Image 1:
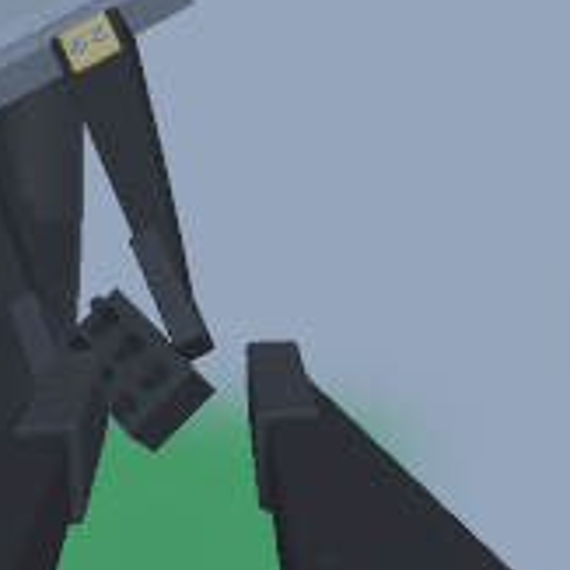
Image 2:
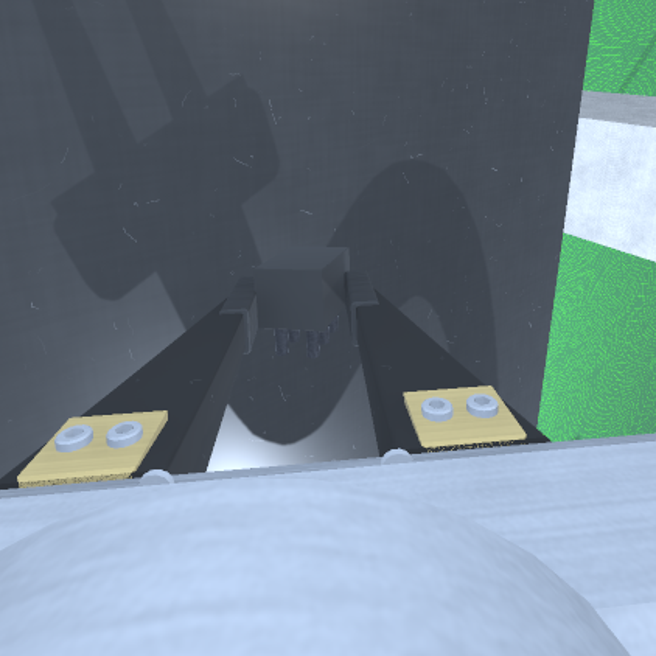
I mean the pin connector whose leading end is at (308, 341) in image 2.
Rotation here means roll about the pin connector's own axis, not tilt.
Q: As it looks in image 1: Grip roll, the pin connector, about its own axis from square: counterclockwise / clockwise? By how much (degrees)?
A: counterclockwise, 18°
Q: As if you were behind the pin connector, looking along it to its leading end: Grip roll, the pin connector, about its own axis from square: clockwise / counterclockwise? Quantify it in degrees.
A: clockwise, 18°
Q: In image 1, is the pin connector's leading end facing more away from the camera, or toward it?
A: toward
